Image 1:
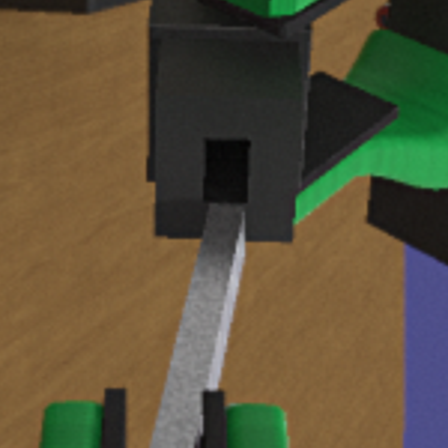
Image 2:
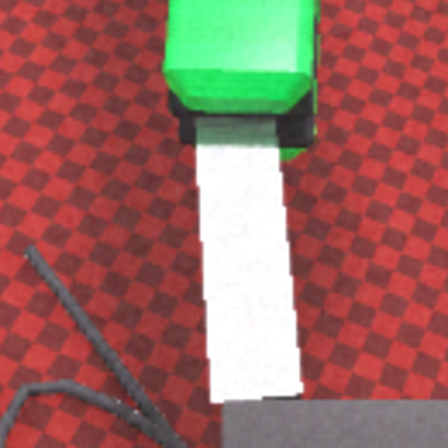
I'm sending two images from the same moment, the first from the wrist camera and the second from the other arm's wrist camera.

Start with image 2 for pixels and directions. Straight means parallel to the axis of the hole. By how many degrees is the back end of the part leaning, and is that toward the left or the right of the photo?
6°, toward the left.
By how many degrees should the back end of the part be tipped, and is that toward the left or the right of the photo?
6°, toward the right.
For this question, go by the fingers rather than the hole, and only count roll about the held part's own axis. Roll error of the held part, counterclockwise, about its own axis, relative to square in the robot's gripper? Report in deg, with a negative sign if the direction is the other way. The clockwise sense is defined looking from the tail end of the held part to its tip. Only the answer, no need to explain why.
2
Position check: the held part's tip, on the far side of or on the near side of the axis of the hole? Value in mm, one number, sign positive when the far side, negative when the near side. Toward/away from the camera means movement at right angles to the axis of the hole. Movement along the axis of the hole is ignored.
-0.2
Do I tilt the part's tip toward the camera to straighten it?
No.
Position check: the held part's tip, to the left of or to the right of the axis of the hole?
left
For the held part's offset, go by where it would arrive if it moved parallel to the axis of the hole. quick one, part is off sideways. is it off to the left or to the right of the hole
to the left
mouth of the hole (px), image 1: (226, 171)
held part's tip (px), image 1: (227, 229)
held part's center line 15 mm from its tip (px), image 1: (201, 344)
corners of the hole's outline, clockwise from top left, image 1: (205, 138), (250, 139), (247, 203), (203, 201)
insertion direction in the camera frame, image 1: [0.04, -0.44, 0.90]
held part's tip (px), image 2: (257, 405)
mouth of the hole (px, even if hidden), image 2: (344, 416)
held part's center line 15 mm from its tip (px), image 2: (244, 235)
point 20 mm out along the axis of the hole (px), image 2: (344, 178)
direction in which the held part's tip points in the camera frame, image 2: [0.11, 0.81, -0.57]
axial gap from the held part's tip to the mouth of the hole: 0.8 mm
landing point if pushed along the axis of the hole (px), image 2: (257, 416)
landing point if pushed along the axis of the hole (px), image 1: (227, 224)
